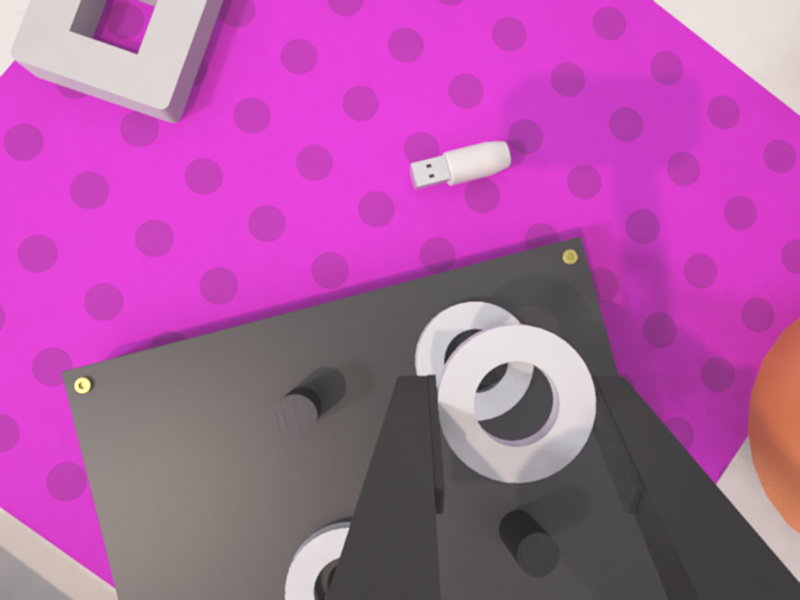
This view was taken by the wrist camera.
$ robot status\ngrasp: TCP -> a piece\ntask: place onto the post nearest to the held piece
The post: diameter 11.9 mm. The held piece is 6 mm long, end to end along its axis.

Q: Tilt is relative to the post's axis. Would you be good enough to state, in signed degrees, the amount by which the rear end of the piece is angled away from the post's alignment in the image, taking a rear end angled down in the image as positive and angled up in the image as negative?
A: +3.1°

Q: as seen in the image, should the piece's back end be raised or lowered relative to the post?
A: it should be raised.

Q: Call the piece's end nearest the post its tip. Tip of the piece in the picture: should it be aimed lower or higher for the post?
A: lower

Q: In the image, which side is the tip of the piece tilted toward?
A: Right

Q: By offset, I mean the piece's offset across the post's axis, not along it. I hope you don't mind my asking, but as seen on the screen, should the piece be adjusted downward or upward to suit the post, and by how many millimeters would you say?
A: Upward, 7.0 mm

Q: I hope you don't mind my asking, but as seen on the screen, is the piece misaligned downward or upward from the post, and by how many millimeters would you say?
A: Downward, 7.0 mm
